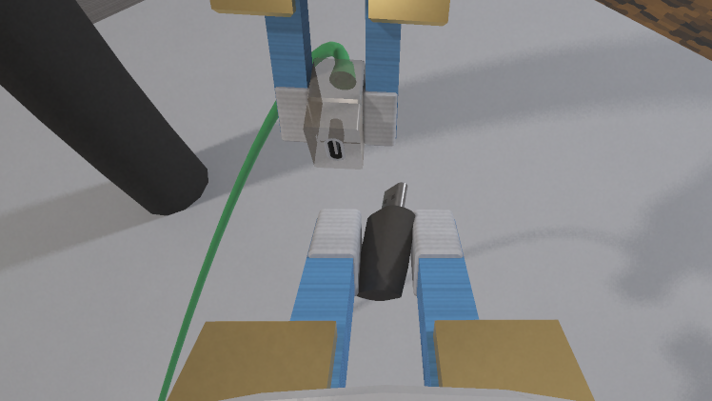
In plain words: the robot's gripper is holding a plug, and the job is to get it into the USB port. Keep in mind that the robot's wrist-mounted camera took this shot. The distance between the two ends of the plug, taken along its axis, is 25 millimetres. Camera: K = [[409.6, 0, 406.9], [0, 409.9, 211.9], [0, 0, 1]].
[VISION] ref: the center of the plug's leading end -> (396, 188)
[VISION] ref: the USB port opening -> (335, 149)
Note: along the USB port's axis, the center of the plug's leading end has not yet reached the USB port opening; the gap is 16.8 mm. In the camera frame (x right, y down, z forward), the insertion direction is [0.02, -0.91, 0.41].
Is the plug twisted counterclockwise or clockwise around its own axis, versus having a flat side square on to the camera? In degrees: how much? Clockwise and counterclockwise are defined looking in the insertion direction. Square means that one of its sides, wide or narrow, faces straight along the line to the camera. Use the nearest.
26° clockwise
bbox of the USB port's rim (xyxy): [327, 140, 342, 158]

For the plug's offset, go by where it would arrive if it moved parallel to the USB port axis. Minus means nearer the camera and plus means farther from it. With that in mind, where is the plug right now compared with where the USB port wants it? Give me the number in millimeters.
-12.7 mm

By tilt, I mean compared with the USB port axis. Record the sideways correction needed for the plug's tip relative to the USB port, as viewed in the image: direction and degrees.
Left, 7°

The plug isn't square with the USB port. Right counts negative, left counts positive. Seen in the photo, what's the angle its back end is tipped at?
7°

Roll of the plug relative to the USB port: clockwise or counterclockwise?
clockwise
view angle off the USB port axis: 58°
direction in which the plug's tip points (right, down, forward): [0.14, -0.91, 0.39]
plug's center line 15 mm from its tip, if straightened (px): (393, 249)

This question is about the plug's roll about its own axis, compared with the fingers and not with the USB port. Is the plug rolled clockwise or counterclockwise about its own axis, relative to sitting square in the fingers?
clockwise
